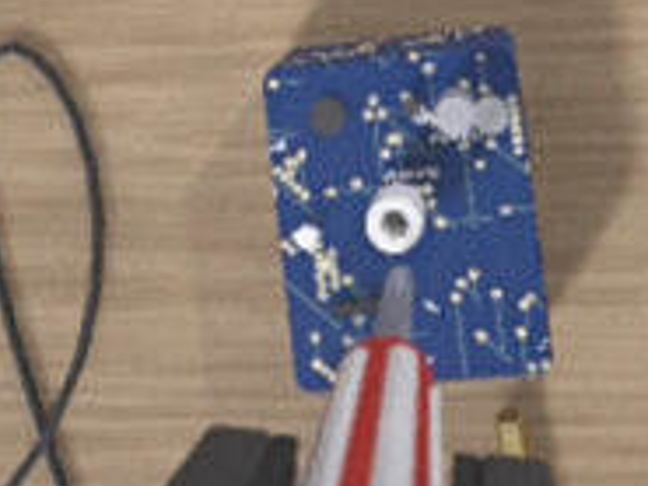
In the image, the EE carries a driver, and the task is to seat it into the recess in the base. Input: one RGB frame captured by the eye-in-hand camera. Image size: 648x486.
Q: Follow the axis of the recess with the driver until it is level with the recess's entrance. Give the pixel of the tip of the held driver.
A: [400, 277]
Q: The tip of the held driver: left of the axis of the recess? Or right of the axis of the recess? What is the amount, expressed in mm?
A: Right, 3.9 mm
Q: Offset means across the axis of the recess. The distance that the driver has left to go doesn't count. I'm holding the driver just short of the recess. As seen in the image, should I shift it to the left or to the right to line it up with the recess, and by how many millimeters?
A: To the left, 3.9 mm
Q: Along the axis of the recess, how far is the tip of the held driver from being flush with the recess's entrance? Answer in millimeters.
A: 1.6 mm
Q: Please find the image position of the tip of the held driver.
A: [400, 280]
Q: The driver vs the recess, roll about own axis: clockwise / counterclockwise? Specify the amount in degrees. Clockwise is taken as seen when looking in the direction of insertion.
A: Can't tell exactly from this view: somewhere between 31 deg clockwise and 2 deg clockwise. I'd look again from closer, or from another side.
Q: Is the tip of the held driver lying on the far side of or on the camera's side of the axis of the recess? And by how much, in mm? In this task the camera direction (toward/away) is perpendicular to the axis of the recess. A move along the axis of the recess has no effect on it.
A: Far side, 9.4 mm
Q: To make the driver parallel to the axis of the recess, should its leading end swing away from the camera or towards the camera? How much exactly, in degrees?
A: Towards, 12 deg
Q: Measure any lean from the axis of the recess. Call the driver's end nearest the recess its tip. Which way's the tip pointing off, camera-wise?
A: Away from the camera.
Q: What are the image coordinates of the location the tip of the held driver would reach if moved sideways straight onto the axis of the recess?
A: [393, 227]
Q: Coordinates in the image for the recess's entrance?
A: [394, 224]
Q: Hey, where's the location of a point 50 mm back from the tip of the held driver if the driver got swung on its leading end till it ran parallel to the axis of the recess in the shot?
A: [368, 411]
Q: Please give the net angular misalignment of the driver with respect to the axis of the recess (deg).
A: 12 deg
